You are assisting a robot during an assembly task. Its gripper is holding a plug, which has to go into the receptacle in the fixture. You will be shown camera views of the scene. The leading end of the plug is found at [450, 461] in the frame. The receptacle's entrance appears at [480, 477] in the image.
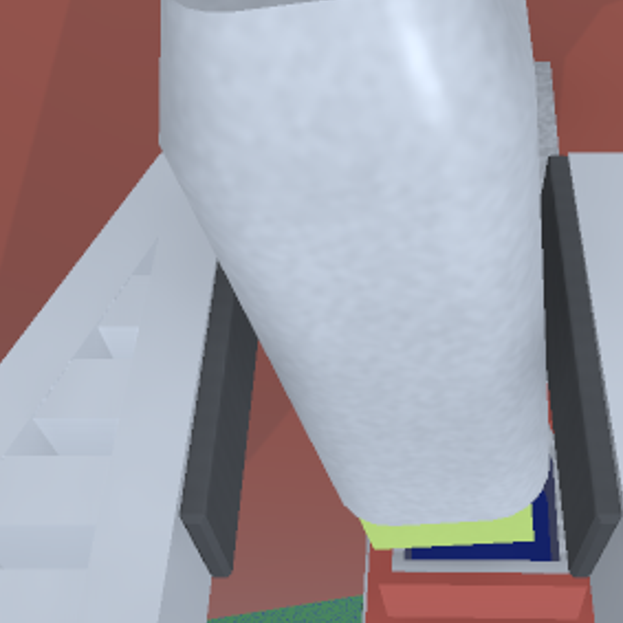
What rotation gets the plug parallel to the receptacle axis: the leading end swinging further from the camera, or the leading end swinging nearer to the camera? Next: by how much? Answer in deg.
0 degrees
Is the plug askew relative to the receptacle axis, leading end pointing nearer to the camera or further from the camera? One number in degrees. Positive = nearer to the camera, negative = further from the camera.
0
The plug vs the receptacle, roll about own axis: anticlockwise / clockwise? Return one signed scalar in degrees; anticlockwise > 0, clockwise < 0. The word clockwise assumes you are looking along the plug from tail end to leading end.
2
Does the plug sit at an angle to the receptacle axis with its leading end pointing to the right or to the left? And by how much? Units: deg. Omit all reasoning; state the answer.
4 degrees right
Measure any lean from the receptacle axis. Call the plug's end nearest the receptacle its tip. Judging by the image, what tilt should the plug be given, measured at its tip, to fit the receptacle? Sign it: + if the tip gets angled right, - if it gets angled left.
-4°
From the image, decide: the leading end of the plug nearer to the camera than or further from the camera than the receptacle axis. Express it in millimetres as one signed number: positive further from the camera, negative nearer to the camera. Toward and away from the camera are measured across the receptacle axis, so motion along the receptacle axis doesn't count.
-0.7
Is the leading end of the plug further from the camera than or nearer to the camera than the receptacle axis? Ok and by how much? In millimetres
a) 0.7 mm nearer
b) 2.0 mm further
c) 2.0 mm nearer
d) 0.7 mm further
a
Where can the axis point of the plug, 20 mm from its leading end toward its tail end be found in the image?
[417, 325]
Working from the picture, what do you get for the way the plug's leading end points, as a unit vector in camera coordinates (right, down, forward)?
[0.15, 0.58, 0.80]
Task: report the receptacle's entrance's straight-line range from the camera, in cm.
7.8 cm
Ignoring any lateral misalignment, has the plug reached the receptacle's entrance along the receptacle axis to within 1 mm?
No
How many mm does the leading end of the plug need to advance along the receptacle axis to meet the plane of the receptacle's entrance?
4.7 mm
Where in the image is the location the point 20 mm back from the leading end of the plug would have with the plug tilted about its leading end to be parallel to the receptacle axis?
[442, 324]
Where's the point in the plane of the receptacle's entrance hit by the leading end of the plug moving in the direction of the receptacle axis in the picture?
[452, 485]
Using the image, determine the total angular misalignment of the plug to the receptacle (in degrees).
4
